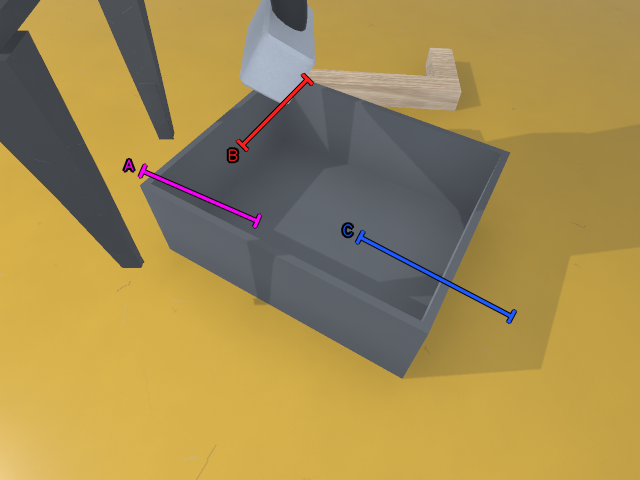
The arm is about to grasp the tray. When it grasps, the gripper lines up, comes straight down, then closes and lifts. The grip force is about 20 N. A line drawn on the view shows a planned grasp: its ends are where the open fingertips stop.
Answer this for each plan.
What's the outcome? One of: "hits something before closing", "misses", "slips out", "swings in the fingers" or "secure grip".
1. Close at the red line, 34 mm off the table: hits something before closing
